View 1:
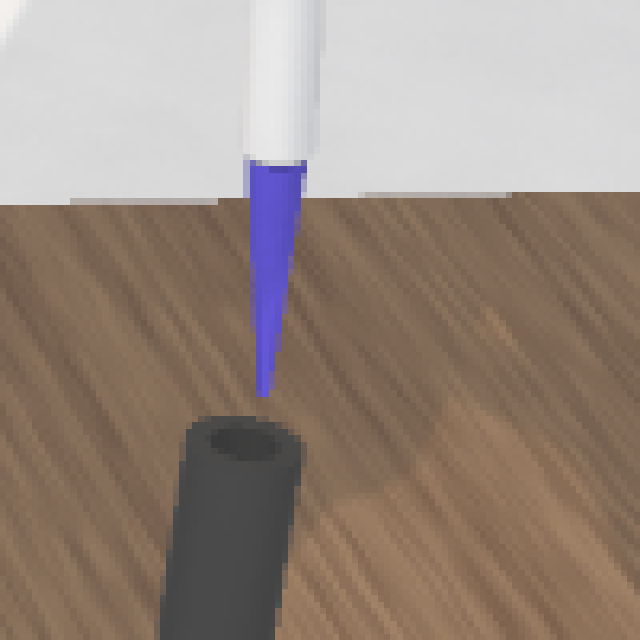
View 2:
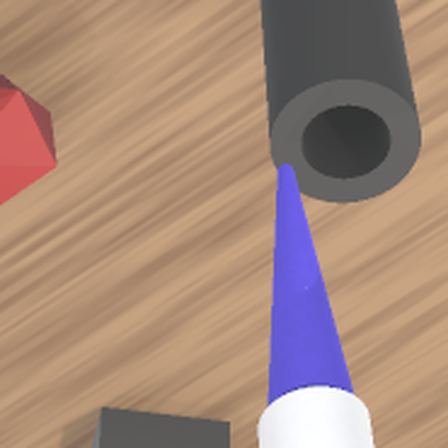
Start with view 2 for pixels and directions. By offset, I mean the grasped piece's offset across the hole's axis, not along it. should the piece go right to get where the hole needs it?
yes
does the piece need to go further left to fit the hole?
no
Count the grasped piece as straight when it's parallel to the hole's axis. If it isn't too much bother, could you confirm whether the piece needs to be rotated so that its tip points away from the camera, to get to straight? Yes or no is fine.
Yes
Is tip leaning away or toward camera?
toward
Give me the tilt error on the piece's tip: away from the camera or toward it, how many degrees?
Toward the camera, 5°
